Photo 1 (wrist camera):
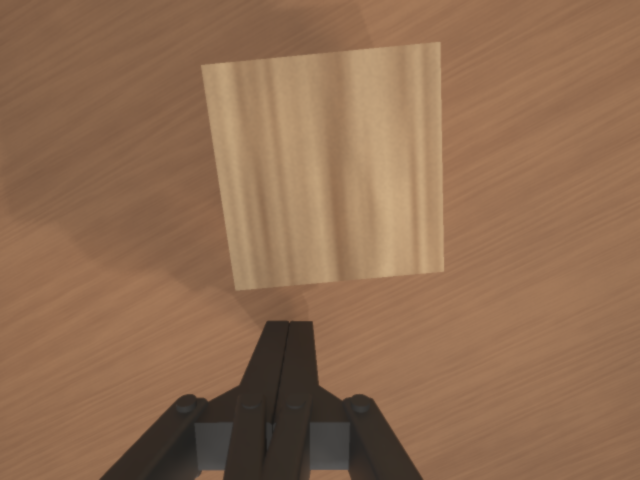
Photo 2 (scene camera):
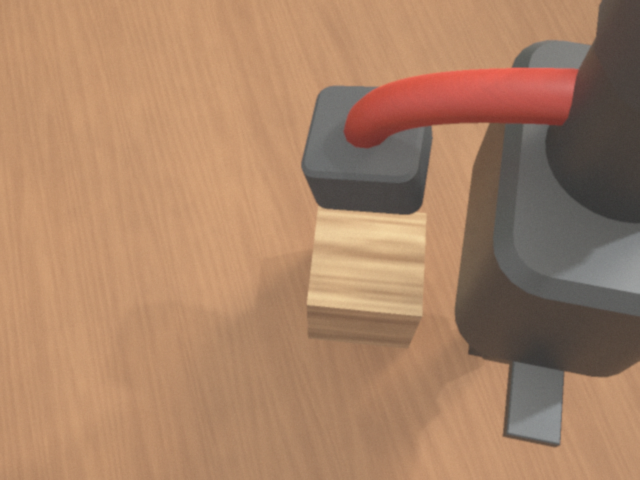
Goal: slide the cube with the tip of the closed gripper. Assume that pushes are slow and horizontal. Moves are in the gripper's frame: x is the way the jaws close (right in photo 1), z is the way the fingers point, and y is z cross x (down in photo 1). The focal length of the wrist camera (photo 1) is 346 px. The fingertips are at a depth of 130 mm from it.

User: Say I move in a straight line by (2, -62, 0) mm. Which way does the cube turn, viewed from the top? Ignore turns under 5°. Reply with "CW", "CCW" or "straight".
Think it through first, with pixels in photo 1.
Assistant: The push goes from (289, 336) to (294, 166).
In photo 1, it goes mostly up.
The center of mass is at (327, 172).
The push's line passes left of the center of mass.
Pushing up, left of the center of mass, turns it clockwise.
Answer: CW
